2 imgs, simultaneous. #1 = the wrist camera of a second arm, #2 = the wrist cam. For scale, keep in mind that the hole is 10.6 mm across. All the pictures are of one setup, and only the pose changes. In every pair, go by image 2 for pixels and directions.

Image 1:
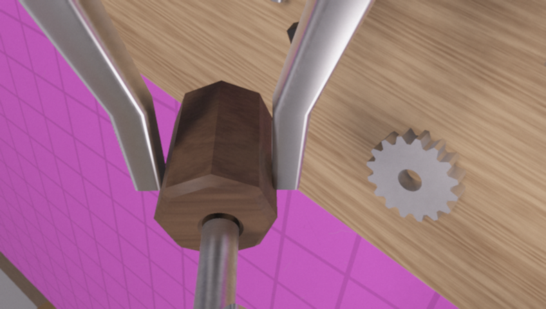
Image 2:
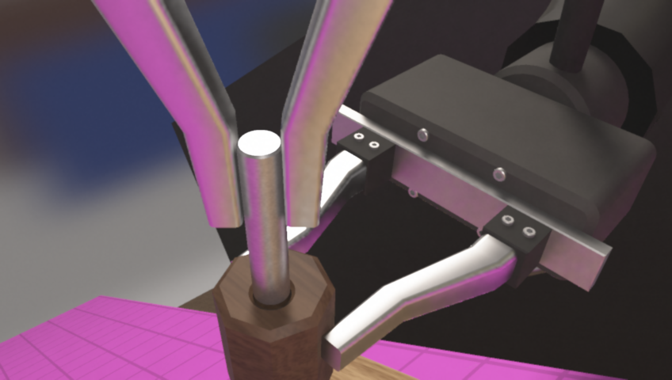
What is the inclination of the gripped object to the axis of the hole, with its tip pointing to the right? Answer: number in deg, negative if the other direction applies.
0
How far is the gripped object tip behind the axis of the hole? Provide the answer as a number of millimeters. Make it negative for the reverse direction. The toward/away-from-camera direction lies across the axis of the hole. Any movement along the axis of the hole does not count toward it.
-0.1
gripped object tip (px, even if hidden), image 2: (271, 291)

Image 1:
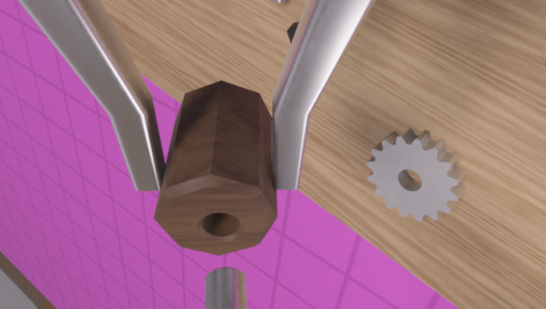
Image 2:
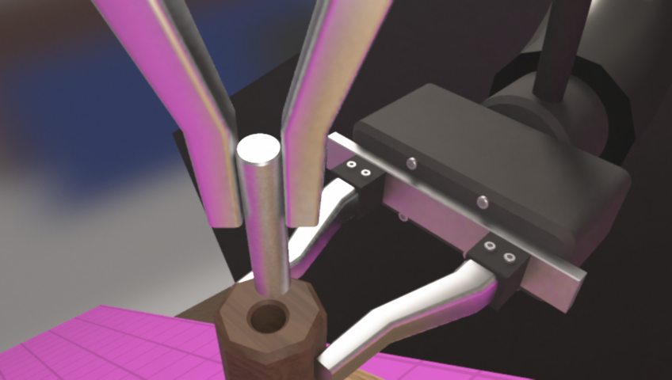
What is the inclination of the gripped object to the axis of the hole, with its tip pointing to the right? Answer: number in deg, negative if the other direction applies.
+1
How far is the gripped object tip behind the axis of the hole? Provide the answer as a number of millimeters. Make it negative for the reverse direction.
-1.3
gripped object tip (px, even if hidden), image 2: (272, 283)

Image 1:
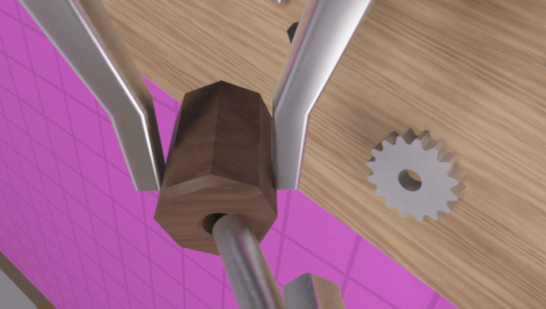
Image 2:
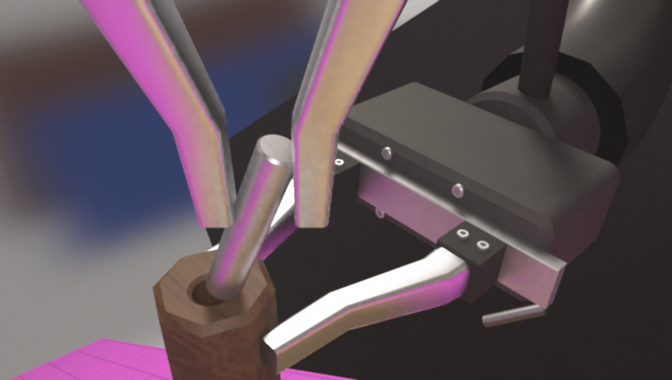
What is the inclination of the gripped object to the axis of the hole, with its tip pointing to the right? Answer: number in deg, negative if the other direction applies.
-18
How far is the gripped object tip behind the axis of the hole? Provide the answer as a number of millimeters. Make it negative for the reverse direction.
-1.4
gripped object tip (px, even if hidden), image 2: (223, 285)

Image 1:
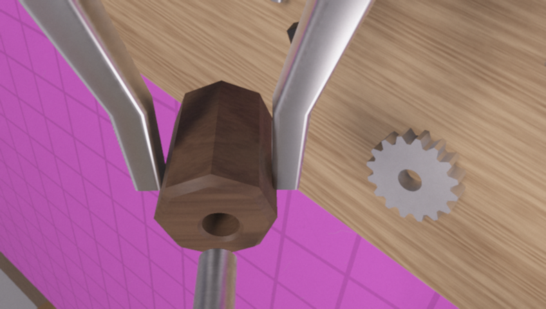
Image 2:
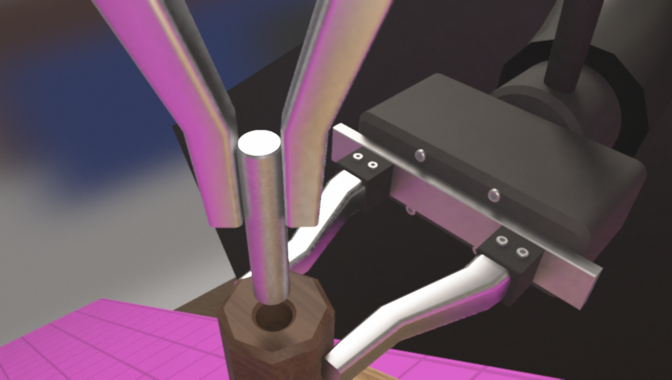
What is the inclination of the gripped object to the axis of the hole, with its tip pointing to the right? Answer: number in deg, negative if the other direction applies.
0
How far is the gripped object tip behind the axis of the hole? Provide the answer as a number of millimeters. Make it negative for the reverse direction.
0.0
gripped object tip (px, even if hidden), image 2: (272, 291)

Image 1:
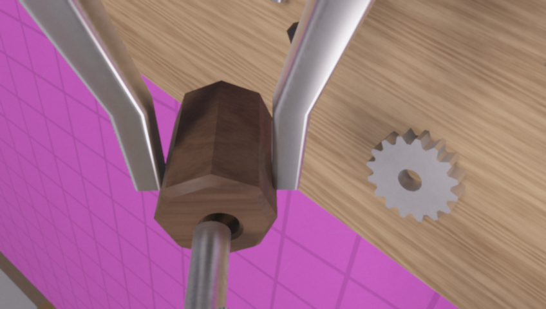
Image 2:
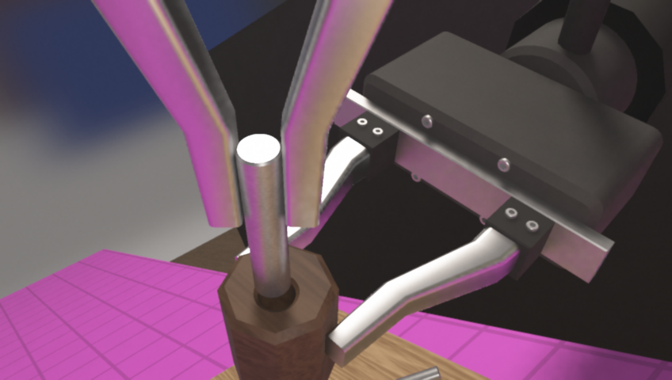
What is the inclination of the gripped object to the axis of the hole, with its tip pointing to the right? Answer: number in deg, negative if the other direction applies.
0
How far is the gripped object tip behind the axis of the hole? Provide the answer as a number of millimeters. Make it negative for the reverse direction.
+2.0
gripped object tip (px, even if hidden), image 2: (272, 283)

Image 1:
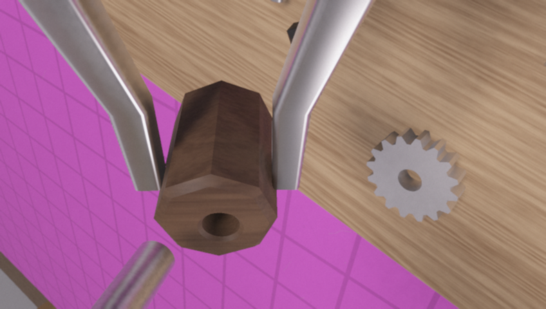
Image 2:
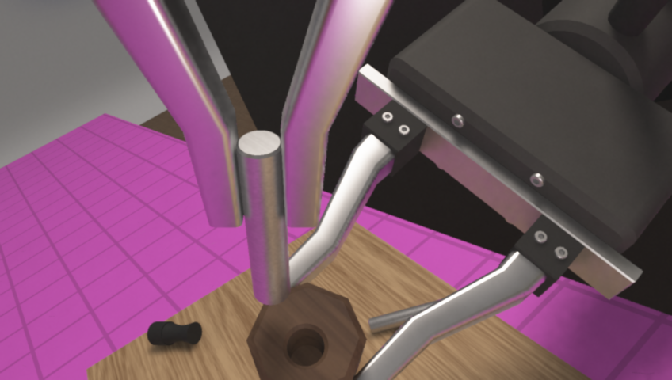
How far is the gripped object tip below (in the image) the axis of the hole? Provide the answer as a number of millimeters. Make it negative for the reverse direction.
-12.4
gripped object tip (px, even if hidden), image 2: (272, 291)
